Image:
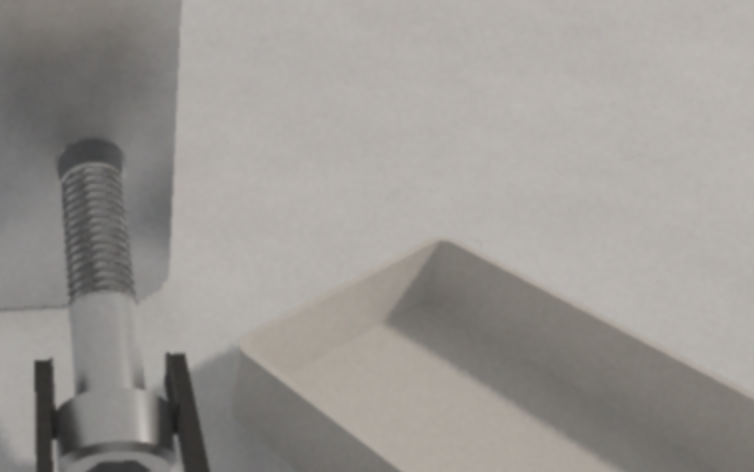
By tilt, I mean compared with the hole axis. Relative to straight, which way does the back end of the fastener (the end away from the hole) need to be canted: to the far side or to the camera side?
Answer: Camera side
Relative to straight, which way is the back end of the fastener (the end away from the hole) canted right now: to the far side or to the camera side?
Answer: Far side
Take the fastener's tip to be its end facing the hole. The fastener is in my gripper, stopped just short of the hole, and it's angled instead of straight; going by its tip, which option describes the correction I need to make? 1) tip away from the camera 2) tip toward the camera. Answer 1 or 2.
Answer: 1
